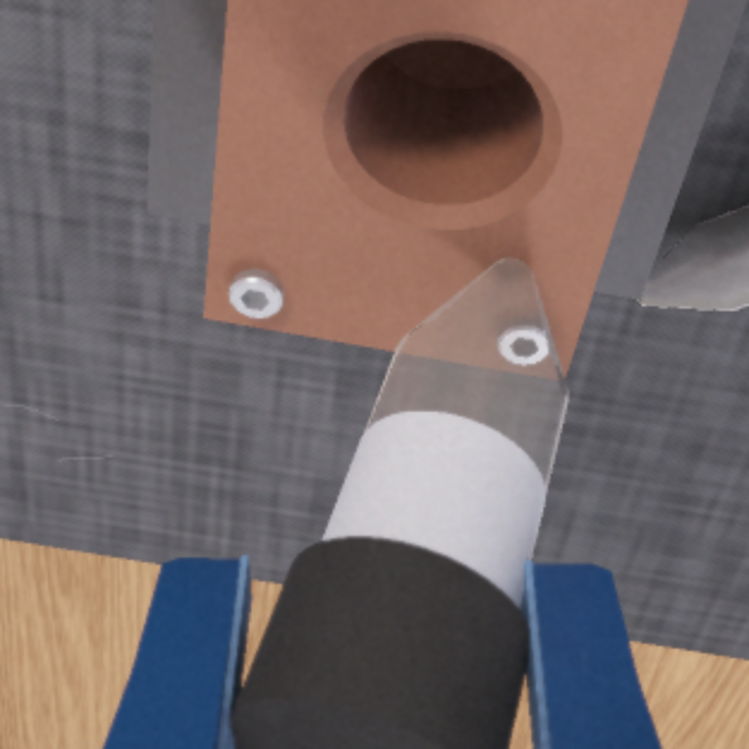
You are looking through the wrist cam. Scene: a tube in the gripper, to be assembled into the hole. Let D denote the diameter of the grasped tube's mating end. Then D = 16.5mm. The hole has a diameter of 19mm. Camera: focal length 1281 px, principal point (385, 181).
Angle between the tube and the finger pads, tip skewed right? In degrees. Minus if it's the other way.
16

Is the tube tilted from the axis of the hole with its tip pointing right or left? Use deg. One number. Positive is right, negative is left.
11

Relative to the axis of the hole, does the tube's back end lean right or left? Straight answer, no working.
left

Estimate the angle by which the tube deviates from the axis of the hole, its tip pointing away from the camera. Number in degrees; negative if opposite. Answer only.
-4

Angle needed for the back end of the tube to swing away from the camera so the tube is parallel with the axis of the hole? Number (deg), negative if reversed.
-4

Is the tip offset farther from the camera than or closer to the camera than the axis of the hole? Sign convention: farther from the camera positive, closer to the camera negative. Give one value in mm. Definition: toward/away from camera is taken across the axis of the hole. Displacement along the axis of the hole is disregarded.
15.7

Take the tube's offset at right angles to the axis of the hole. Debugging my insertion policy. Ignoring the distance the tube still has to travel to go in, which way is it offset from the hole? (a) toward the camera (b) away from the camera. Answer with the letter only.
b
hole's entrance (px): (441, 136)
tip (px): (513, 272)
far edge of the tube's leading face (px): (512, 287)
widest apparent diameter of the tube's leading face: 41 px
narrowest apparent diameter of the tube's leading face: 29 px
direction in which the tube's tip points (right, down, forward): [0.28, -0.63, 0.73]
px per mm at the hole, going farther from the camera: 8.7
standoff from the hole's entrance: 0.6 mm
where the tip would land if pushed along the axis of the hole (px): (513, 269)
